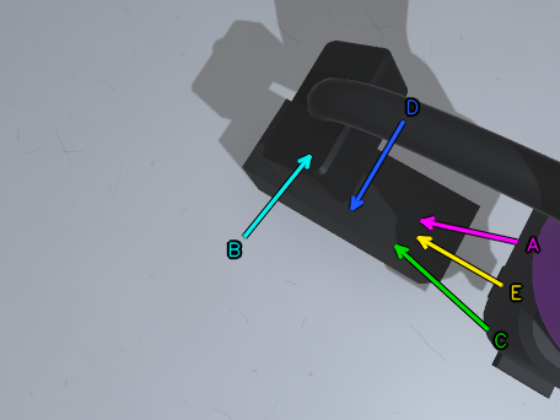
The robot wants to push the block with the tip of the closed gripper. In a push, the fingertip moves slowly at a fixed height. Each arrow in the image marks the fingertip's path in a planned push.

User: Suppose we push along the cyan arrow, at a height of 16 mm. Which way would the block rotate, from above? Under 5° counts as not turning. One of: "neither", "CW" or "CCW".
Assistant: CW
